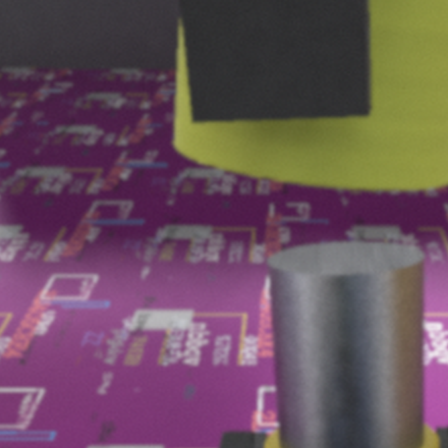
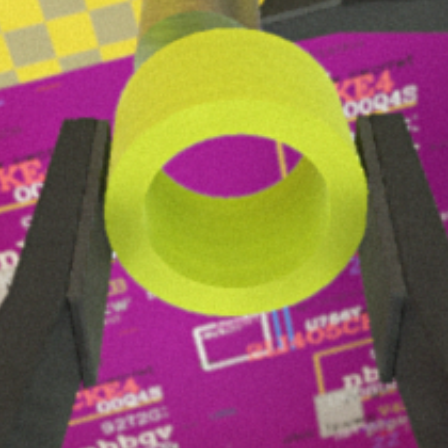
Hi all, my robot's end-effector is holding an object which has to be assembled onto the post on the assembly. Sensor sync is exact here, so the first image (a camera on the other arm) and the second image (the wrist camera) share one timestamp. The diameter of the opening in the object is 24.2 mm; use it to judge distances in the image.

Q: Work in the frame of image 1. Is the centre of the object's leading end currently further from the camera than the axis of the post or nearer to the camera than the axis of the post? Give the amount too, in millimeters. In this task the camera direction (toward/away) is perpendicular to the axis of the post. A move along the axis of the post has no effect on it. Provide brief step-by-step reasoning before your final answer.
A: Image 1: leading end at [316, 159], post at [345, 256]
Image 2: leading end at [229, 130], post at [198, 65]
Let g be the gap along the axis, d the offset away from image 1's camera, and s the offset to the right in image 1
s ≈ -3.2 mm
In image 1 it looks 11.8 mm out along the axis: 0.98 g + 0.2 d = 11.8
In image 2 it looks 4.9 mm across the axis (right is positive): -0.99 d - 0.17 s = 4.9
Solving: g = 12.9 mm, d = -4.4 mm
Final answer: Nearer, 4.4 mm

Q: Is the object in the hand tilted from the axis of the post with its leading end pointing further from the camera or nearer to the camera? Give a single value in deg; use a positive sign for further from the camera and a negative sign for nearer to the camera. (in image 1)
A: 4

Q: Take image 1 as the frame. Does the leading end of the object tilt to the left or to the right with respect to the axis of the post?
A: Left
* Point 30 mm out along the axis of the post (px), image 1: [337, 8]
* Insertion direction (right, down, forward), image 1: [0.04, 0.94, 0.33]
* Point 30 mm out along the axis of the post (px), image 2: [194, 200]
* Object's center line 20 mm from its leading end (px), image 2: [236, 212]
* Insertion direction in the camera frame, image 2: [0.01, -0.57, 0.82]
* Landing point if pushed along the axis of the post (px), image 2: [228, 77]
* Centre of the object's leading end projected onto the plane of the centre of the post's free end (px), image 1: [321, 265]

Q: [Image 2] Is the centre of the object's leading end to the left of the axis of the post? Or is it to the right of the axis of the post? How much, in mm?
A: Right, 4.8 mm

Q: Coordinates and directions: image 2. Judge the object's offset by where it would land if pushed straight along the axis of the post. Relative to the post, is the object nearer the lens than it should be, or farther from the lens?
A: Farther

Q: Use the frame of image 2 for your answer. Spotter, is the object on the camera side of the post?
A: No
